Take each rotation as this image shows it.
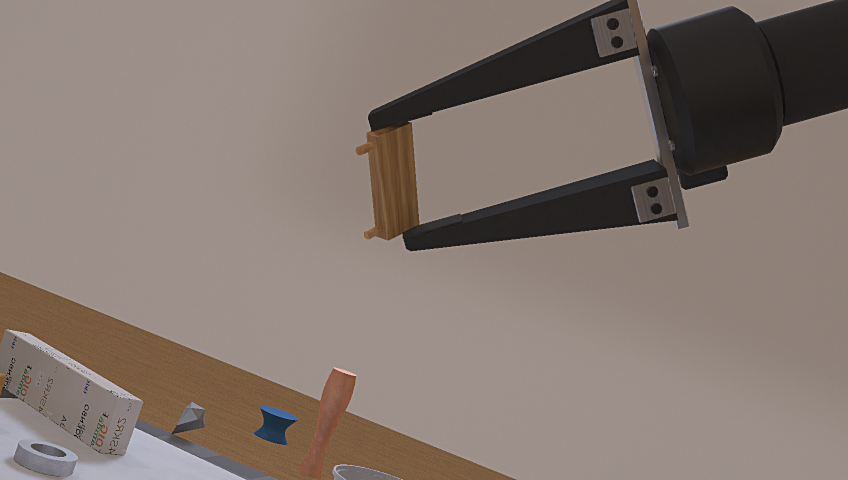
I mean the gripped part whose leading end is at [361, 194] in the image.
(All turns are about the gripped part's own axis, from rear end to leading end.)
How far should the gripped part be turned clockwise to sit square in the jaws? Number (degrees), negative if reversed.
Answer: -16
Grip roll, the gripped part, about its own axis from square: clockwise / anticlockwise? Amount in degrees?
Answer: 16° clockwise
